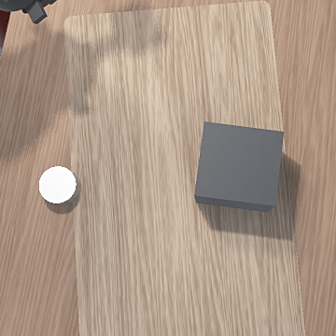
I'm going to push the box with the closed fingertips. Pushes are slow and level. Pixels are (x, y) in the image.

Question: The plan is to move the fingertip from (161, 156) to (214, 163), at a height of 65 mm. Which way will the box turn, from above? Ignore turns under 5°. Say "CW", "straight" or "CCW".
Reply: straight
